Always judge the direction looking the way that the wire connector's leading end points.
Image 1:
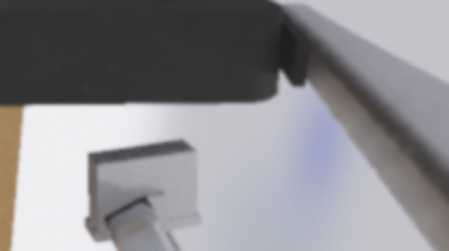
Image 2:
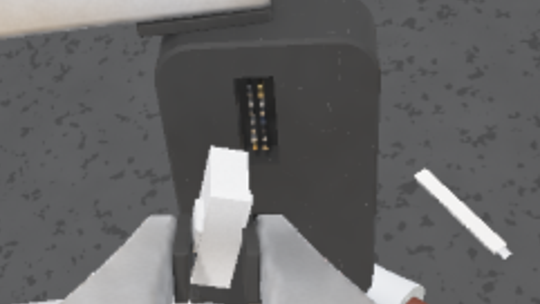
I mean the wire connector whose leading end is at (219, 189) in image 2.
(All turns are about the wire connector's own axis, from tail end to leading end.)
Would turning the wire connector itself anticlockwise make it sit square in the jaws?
yes
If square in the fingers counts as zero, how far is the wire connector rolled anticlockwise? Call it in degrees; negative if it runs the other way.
-11
